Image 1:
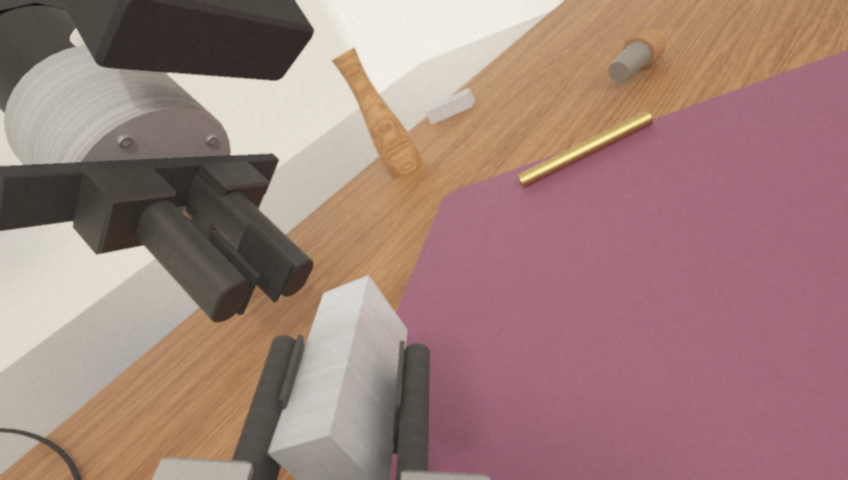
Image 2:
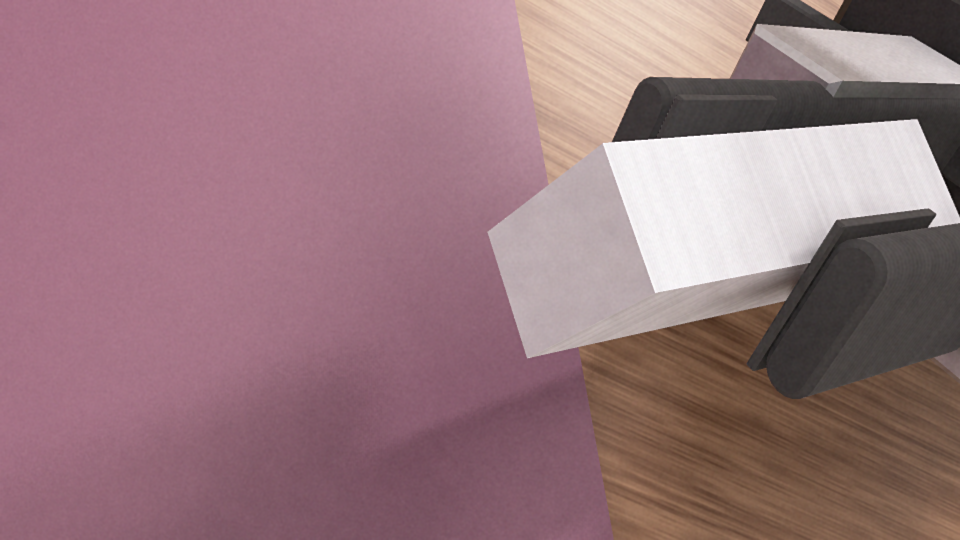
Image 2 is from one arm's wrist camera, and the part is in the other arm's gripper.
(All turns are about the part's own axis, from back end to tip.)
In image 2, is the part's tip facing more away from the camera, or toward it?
toward
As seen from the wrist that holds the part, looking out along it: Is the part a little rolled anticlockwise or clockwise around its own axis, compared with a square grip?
anticlockwise
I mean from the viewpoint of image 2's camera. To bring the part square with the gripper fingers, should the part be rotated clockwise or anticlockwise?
anticlockwise
